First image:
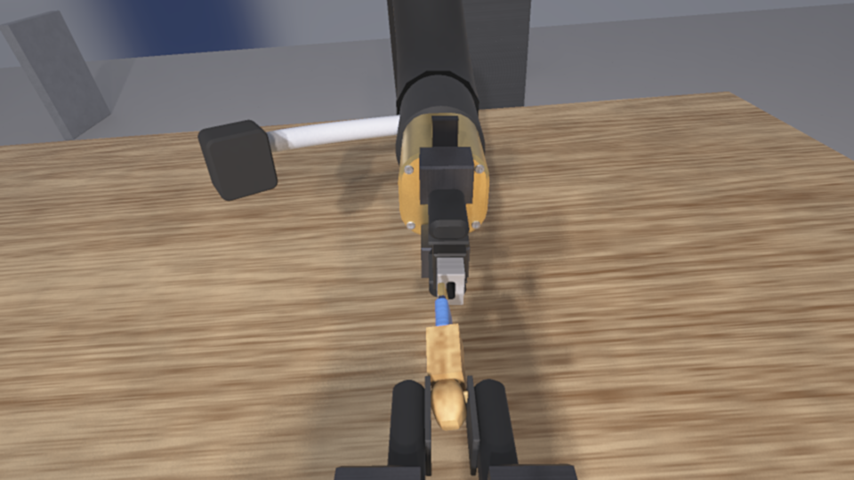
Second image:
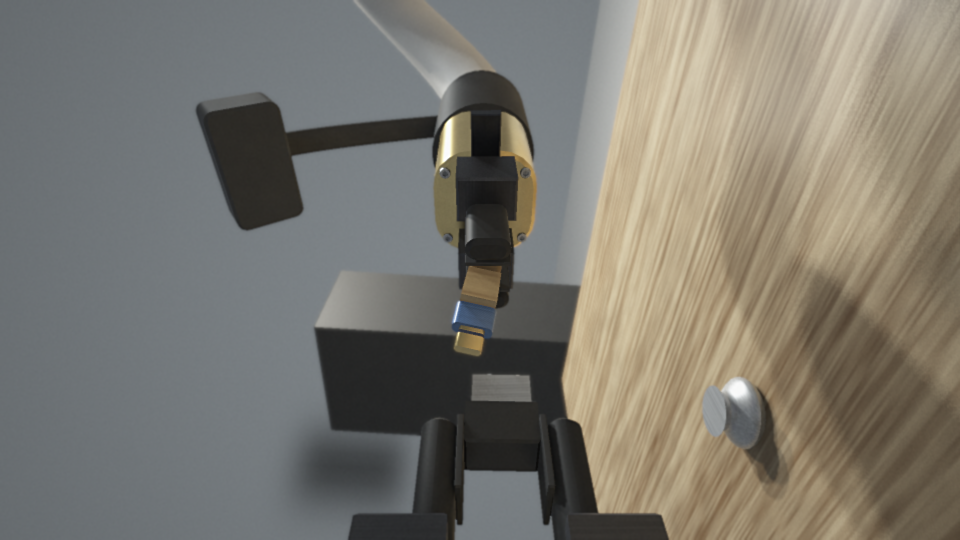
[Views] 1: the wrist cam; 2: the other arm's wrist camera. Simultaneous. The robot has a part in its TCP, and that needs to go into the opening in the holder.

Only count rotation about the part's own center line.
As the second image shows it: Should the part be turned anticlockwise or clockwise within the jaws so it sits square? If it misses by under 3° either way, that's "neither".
anticlockwise
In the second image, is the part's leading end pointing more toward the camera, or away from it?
toward
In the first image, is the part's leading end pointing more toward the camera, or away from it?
away
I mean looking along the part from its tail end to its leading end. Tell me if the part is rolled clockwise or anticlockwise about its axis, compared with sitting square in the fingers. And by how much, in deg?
10° anticlockwise
